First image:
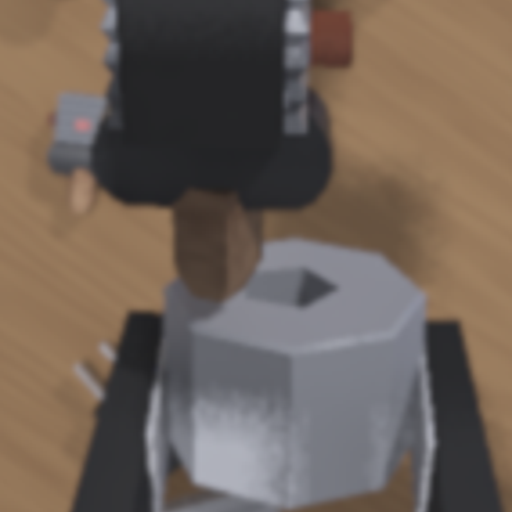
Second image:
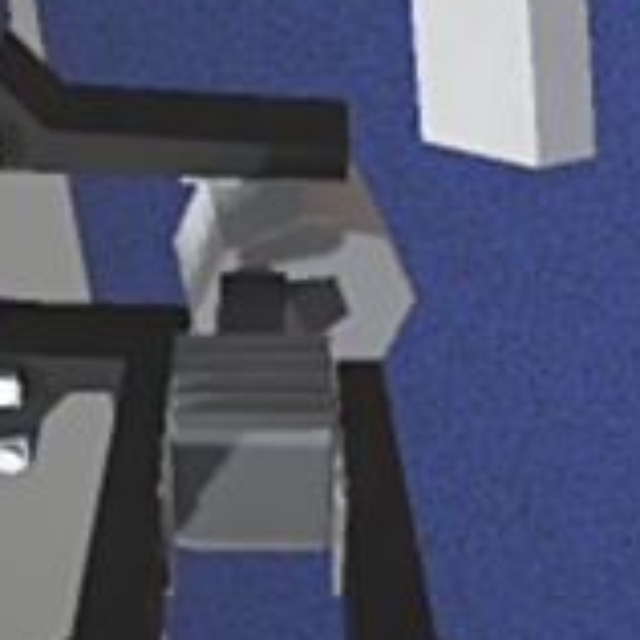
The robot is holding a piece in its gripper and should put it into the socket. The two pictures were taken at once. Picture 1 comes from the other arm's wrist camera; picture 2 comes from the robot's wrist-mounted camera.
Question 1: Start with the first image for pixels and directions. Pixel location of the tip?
(216, 288)
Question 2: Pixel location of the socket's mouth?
(288, 286)
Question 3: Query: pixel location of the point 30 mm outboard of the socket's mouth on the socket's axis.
(295, 49)
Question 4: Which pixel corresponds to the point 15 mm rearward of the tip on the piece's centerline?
(214, 175)
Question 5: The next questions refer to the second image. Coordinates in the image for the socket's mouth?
(309, 307)
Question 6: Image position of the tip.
(253, 281)
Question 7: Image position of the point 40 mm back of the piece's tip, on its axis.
(253, 483)
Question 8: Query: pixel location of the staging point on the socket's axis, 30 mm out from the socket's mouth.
(359, 447)
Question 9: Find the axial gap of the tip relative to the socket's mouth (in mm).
4 mm
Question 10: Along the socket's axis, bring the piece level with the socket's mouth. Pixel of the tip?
(249, 266)
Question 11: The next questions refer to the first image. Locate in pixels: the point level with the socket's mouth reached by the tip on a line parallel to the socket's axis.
(216, 315)
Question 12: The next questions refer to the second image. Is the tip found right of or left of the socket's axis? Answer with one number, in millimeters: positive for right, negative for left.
-6
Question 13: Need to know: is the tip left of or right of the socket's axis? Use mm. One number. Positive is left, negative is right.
+6
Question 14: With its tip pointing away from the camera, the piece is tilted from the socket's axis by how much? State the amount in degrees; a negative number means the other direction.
+3.3
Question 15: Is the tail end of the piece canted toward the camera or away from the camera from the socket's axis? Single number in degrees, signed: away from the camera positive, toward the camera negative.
-3.3
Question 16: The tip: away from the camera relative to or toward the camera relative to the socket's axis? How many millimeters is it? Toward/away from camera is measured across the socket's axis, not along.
Toward, 10 mm
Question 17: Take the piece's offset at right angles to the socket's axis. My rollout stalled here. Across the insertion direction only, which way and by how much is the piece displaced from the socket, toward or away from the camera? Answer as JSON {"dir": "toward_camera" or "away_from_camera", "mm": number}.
{"dir": "toward_camera", "mm": 10}
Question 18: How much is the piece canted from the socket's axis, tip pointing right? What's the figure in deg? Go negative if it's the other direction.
+9.5
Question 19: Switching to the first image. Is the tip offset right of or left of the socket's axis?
Left
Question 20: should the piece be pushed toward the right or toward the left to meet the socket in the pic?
toward the right
